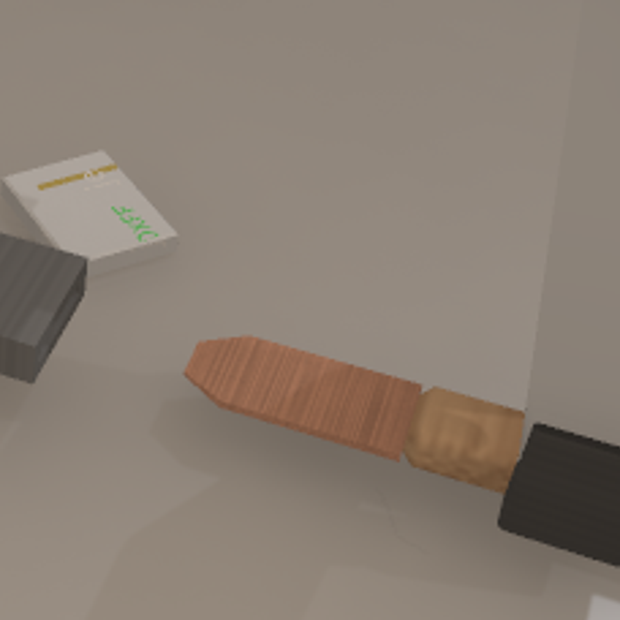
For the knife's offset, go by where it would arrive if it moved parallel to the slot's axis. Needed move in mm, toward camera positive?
13.5 mm
